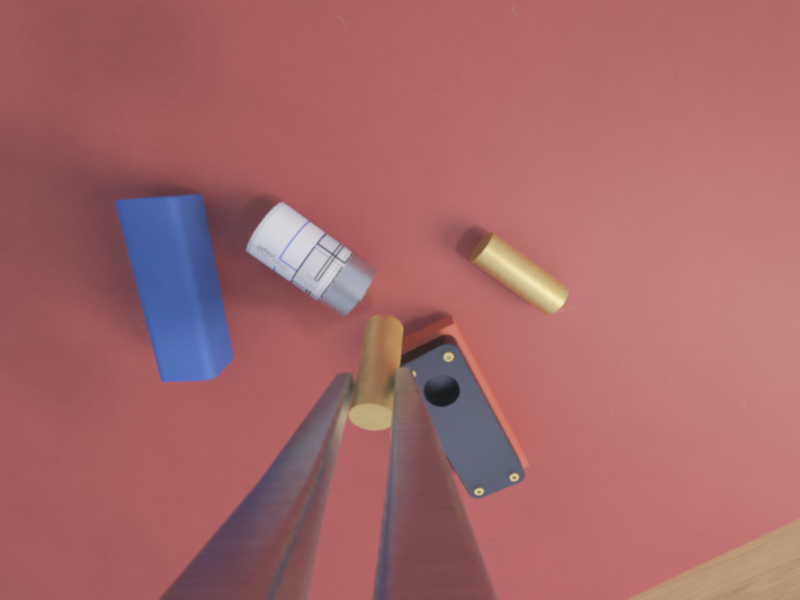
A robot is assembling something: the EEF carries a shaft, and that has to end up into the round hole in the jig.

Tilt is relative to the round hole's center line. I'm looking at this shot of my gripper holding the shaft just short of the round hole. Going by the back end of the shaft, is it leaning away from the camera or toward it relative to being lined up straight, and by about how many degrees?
Away from the camera, 23°
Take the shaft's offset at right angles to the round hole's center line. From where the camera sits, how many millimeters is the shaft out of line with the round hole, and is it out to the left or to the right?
24.2 mm, to the left
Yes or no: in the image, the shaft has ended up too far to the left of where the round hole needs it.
Yes
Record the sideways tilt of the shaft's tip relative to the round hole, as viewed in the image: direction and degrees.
Right, 4°
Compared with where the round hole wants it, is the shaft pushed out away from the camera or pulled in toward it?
Pulled in
